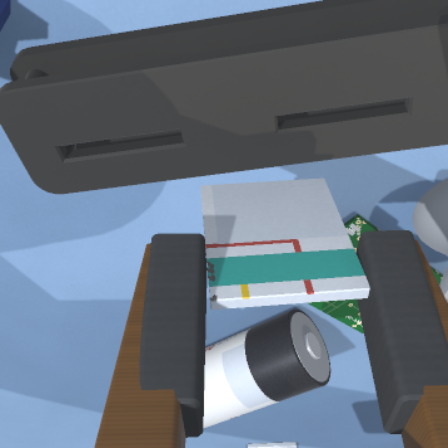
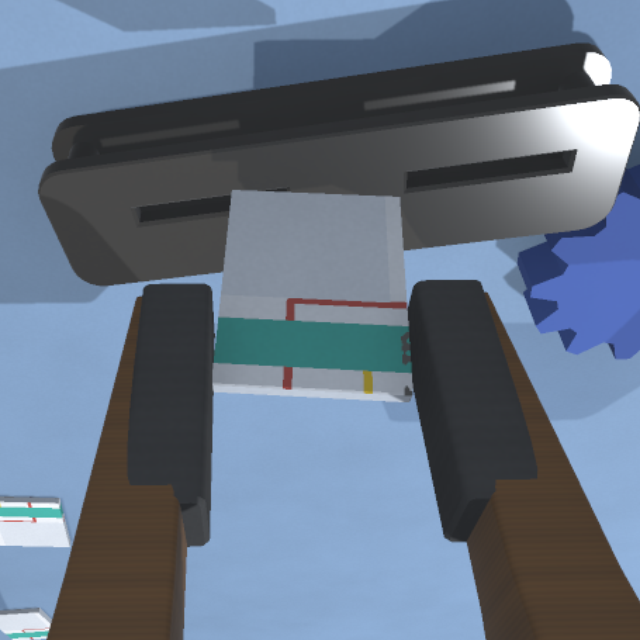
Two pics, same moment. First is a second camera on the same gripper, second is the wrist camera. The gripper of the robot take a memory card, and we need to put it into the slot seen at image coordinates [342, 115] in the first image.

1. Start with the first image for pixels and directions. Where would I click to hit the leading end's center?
x=262, y=185
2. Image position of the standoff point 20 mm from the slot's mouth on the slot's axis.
x=360, y=184
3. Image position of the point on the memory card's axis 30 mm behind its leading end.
x=288, y=290
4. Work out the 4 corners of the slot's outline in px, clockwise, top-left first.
x=277, y=117, x=410, y=99, x=408, y=113, x=278, y=131
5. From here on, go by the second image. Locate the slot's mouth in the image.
x=211, y=207
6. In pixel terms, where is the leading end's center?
x=315, y=197
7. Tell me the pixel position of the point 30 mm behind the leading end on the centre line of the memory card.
x=311, y=379
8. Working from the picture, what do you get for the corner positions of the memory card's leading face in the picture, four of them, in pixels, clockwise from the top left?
x=232, y=188, x=399, y=195, x=397, y=206, x=232, y=199
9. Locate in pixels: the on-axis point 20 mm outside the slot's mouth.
x=208, y=294
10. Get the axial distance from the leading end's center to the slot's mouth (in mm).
9.5 mm
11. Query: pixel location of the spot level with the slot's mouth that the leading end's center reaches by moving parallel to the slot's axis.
x=310, y=159
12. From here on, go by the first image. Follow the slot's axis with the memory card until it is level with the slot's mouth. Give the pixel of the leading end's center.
x=260, y=155
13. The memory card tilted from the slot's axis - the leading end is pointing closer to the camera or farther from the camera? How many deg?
farther, 8°
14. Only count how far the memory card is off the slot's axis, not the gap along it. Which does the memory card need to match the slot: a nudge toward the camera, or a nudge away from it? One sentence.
It needs a nudge toward the camera.
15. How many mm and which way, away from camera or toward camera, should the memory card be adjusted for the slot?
5.4 mm toward the camera.
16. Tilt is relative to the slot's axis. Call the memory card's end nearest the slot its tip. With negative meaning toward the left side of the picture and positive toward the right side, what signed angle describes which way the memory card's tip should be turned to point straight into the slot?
+6°
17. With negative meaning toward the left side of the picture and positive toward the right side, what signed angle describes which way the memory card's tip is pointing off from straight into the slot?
-6°
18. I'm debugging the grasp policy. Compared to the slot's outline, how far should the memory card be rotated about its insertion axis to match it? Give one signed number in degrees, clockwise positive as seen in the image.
-8°
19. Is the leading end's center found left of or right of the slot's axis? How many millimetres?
left, 17.2 mm
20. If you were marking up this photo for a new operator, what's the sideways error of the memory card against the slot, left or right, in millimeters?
Left, 17.2 mm
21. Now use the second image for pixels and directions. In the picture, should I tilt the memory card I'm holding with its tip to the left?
Yes
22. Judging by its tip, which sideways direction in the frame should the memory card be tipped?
Left
